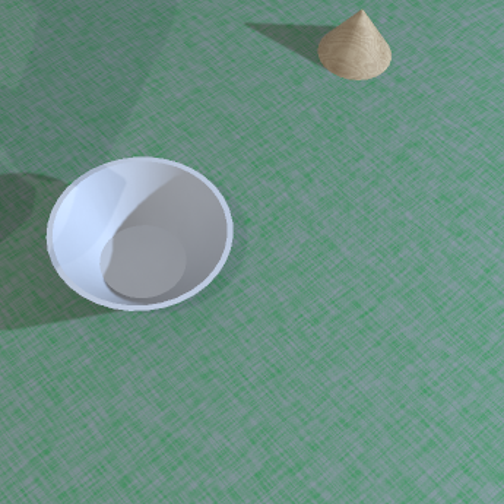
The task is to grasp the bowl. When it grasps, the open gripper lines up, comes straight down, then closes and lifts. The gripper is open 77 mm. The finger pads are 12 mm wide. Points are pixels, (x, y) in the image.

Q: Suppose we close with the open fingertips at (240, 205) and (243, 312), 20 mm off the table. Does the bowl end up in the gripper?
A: No.
